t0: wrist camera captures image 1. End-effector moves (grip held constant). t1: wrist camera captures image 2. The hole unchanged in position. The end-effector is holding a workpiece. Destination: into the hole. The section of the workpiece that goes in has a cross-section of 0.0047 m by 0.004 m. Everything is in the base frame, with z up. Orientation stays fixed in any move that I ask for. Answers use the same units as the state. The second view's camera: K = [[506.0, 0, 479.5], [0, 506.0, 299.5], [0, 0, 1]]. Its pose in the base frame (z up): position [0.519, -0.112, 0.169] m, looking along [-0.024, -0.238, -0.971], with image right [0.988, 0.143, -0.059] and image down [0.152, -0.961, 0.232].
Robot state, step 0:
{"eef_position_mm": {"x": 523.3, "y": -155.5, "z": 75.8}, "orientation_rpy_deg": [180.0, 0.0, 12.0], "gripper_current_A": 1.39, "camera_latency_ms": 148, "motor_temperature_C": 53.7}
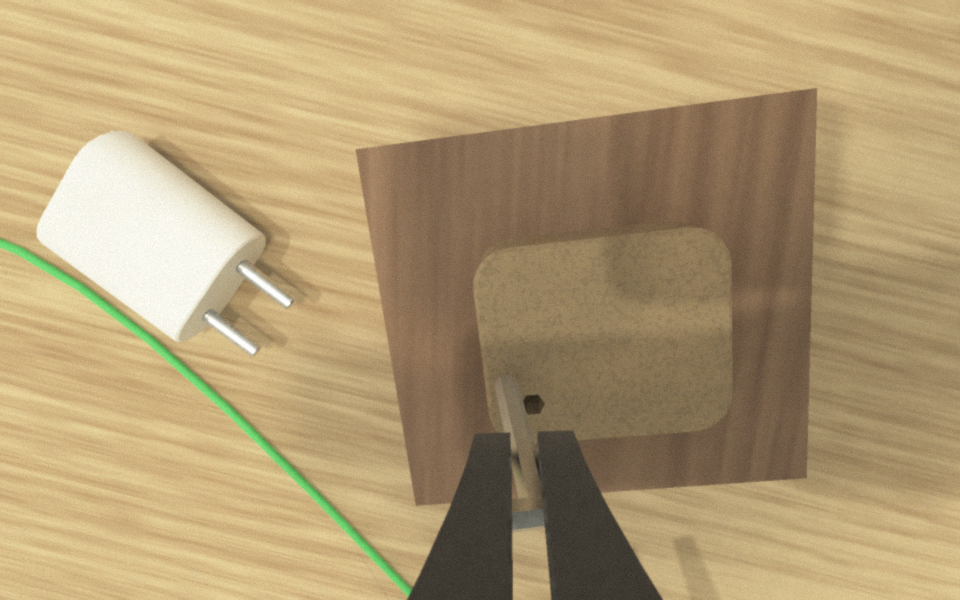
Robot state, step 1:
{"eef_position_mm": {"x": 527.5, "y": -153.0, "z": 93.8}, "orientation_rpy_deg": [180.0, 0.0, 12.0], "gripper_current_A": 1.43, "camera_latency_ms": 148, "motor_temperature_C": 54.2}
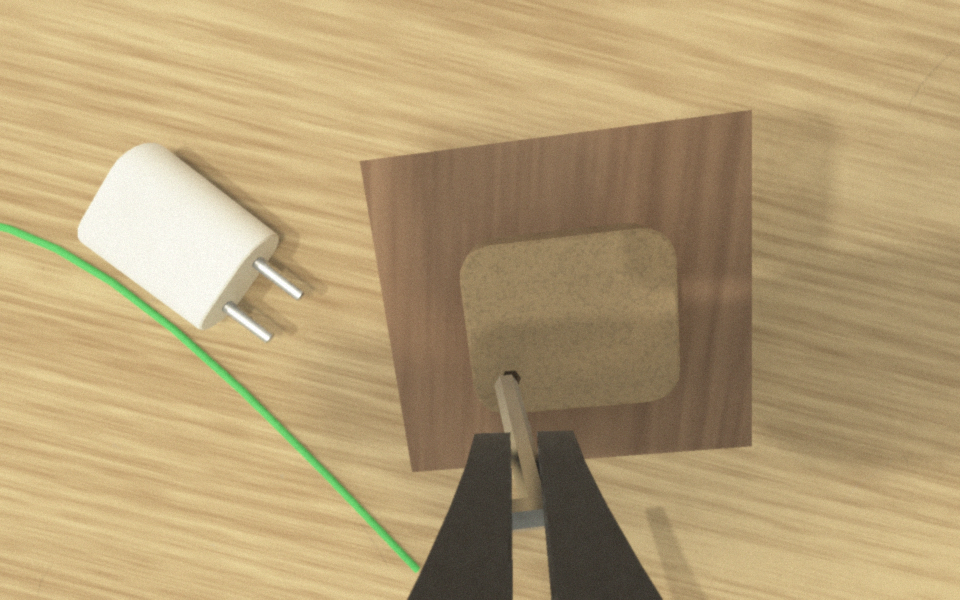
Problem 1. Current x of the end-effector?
527.5 mm
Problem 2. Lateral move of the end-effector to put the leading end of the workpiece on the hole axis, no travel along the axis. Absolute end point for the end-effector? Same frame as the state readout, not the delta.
{"x": 529.7, "y": -160.1, "z": 93.8}
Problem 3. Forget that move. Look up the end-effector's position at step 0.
{"x": 523.3, "y": -155.5, "z": 75.8}
